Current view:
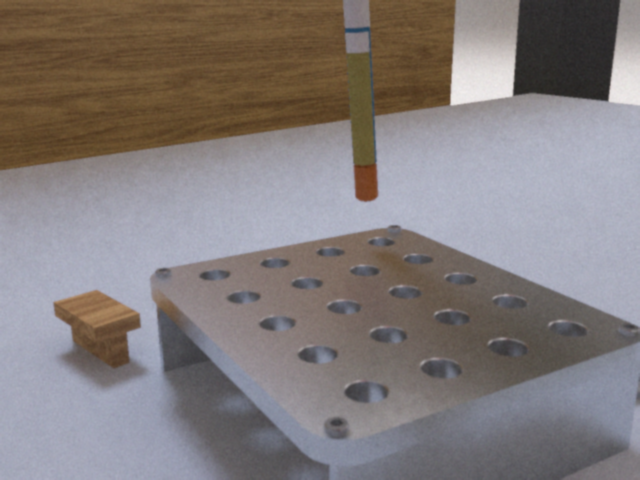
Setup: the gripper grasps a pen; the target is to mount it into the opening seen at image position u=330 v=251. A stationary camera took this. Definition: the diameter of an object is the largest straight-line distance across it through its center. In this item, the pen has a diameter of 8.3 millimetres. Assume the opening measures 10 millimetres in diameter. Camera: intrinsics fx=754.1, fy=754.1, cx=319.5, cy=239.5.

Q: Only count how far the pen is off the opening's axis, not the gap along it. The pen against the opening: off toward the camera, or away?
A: away

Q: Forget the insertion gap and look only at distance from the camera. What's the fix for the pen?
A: Move it toward the camera.

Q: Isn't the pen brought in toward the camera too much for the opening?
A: No

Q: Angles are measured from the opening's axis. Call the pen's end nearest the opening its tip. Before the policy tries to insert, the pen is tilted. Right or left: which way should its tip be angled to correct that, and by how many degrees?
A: Left, 4 degrees

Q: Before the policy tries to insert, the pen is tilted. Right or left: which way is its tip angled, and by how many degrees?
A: Right, 4 degrees

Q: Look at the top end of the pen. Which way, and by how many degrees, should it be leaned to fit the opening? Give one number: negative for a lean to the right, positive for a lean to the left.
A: -4°

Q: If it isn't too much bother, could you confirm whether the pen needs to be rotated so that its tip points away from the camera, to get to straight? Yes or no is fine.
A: No

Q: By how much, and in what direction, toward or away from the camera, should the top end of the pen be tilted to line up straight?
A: 2° away from the camera

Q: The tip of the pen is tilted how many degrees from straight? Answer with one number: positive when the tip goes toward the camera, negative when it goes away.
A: -2°

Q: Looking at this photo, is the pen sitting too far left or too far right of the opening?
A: It's sitting too far right.
